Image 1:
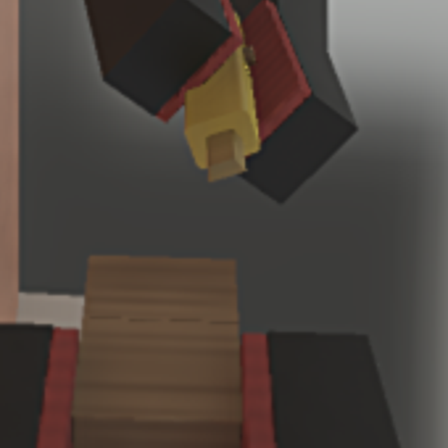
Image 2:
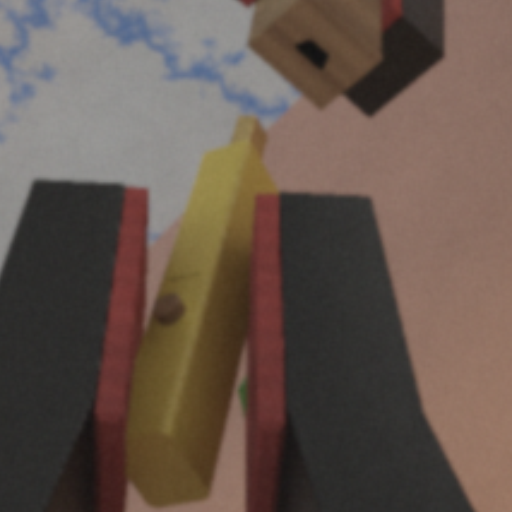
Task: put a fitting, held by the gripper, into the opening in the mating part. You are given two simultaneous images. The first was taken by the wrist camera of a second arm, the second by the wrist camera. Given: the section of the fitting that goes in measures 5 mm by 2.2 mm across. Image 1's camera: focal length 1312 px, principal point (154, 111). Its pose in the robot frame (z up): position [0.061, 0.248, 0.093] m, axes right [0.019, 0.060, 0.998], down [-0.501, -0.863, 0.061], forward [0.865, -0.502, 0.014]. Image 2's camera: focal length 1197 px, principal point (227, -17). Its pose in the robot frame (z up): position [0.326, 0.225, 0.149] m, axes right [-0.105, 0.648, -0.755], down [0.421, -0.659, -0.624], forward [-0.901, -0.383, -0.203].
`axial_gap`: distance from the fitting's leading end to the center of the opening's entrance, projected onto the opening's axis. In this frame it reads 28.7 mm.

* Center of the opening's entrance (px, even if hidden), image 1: (160, 304)
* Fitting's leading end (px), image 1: (224, 169)
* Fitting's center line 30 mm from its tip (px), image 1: (218, 80)
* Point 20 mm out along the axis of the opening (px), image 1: (164, 199)
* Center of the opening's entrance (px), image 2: (313, 53)
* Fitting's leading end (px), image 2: (254, 128)
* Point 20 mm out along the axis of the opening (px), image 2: (307, 125)
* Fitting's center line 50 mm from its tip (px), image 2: (159, 469)
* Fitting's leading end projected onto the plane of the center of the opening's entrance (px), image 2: (272, 23)
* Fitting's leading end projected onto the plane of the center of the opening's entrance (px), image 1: (230, 313)
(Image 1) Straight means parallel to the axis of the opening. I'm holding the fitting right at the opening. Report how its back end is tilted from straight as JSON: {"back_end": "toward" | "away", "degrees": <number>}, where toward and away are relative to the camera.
{"back_end": "away", "degrees": 6.9}
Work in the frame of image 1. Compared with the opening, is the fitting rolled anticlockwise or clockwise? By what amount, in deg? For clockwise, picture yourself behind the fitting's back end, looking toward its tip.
Clockwise, 21.3 degrees
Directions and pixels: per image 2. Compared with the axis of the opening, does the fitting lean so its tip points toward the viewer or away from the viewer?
Toward
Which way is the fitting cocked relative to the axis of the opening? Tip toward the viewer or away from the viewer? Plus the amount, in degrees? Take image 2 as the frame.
Toward, 5.6 degrees
